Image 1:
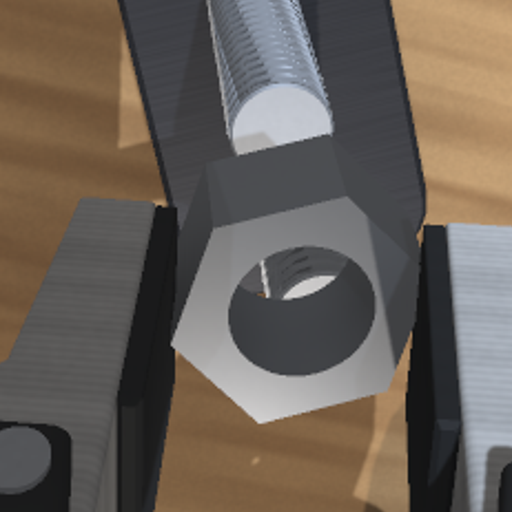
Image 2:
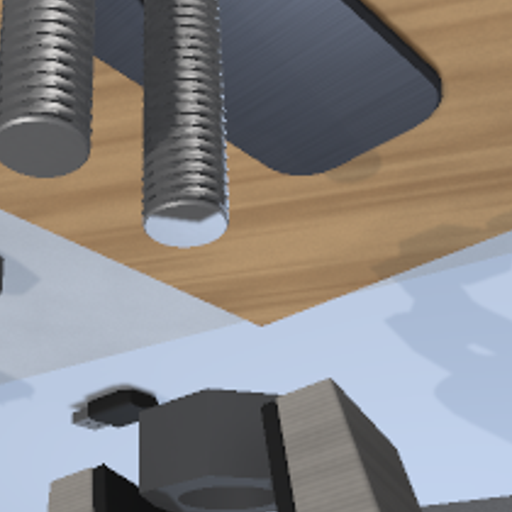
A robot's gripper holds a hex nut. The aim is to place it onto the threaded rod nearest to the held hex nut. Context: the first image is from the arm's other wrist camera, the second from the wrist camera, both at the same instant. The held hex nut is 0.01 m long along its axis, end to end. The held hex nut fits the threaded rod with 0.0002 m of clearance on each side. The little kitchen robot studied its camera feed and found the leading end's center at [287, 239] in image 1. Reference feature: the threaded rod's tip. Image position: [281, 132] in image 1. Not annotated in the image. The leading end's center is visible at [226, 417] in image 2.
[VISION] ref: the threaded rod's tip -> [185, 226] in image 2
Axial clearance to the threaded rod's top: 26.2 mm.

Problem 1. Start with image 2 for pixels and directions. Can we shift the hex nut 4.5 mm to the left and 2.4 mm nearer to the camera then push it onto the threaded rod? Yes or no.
Yes. It's already straight, so go ahead.
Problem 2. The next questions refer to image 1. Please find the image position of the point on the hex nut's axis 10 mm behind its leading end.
[302, 310]
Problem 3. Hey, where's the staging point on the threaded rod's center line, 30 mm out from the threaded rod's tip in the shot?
[322, 306]
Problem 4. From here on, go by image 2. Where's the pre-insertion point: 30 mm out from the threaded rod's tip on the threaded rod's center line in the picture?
[189, 442]
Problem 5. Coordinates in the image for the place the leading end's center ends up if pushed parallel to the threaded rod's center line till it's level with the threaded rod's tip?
[219, 234]
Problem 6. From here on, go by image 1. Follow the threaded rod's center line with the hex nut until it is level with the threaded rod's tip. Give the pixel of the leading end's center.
[258, 97]
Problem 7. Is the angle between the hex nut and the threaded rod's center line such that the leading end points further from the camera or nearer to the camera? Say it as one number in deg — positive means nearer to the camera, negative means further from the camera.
0
